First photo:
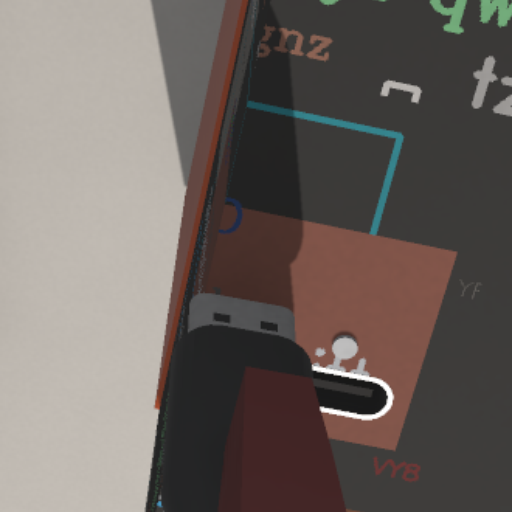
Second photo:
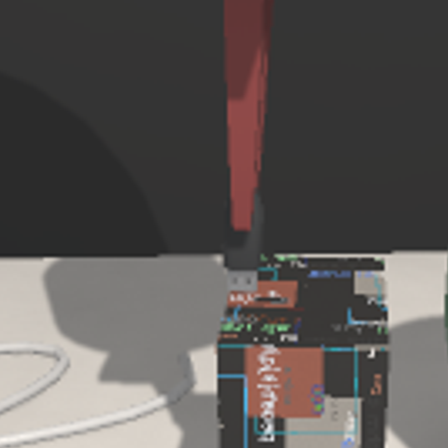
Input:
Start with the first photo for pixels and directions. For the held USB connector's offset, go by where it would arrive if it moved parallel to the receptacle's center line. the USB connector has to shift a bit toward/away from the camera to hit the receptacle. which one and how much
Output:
away, 7.4 mm
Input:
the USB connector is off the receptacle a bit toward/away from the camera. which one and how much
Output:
toward, 7.4 mm
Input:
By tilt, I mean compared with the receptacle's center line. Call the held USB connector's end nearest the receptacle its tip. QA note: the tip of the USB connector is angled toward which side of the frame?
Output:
Left
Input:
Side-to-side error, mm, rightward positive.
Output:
-7.3 mm
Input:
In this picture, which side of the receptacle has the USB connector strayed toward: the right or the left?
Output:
It has strayed toward the left.
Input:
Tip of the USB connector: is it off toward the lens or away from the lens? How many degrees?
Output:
Toward the lens, 2°
